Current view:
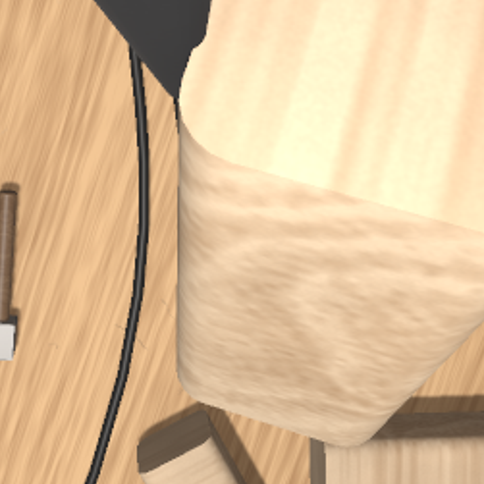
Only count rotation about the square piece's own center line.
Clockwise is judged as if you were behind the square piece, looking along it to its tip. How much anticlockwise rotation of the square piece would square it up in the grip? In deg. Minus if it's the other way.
18
